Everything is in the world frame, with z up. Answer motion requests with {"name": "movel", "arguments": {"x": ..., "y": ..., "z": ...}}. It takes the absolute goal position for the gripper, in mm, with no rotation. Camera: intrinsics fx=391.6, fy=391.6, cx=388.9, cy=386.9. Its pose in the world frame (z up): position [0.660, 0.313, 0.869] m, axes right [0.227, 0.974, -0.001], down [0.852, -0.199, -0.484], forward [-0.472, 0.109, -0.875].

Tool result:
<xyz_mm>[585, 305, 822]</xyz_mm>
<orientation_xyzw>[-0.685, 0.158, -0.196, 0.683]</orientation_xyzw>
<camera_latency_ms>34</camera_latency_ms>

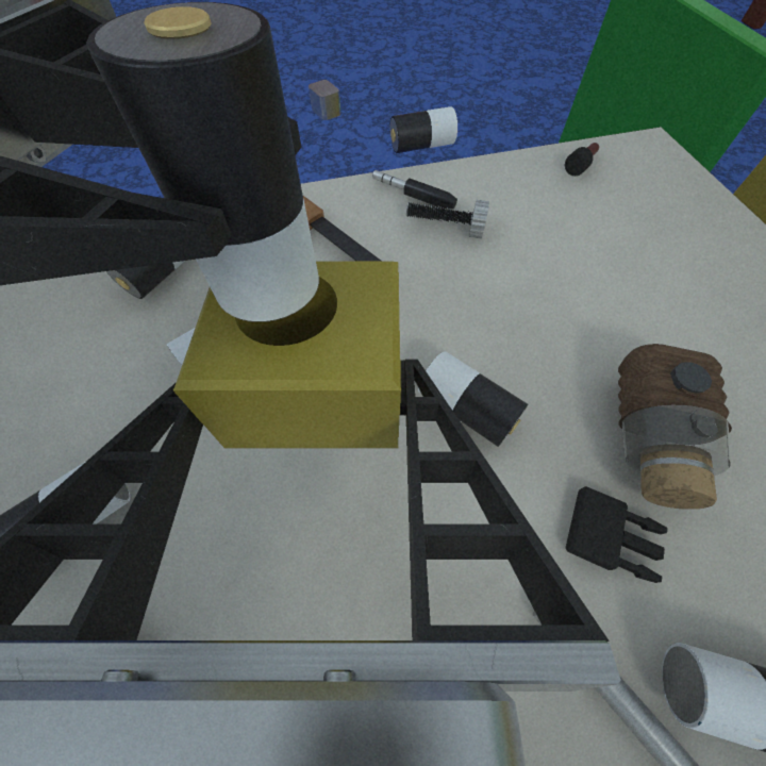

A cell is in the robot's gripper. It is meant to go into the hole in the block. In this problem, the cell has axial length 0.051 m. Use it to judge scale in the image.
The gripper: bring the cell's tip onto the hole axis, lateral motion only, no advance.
{"name": "movel", "arguments": {"x": 586, "y": 308, "z": 822}}
